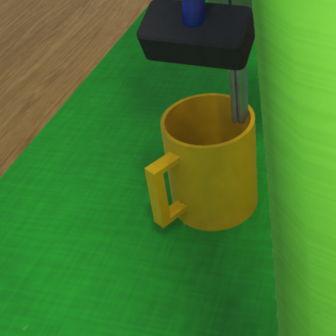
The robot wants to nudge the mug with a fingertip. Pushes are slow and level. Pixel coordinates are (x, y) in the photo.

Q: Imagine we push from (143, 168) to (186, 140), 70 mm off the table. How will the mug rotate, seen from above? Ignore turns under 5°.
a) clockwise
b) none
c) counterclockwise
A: a
